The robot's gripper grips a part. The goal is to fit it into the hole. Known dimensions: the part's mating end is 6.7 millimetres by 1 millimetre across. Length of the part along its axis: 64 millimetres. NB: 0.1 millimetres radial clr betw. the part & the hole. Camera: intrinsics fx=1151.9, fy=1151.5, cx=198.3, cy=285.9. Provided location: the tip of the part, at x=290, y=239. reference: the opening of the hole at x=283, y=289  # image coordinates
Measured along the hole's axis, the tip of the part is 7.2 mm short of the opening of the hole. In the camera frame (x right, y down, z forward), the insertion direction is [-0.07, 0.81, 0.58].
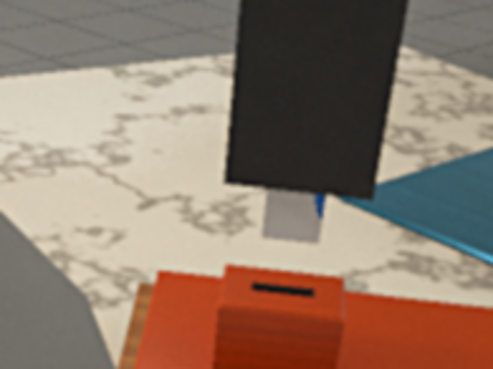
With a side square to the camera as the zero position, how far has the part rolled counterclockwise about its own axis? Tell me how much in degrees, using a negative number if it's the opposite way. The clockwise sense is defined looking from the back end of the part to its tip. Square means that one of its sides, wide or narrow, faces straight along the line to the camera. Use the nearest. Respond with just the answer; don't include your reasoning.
2
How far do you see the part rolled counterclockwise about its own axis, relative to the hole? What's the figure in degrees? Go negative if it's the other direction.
0
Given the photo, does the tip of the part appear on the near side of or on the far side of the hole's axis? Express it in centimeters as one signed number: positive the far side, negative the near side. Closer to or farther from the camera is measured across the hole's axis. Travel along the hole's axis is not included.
0.00
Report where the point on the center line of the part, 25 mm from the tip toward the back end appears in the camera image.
x=317, y=35
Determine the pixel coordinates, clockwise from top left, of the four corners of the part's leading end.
x=261, y=233, x=319, y=239, x=319, y=244, x=261, y=238
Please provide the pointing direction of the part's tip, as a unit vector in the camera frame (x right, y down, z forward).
[-0.07, 0.81, 0.58]
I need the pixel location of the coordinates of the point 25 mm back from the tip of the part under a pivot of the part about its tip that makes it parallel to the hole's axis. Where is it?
x=317, y=35
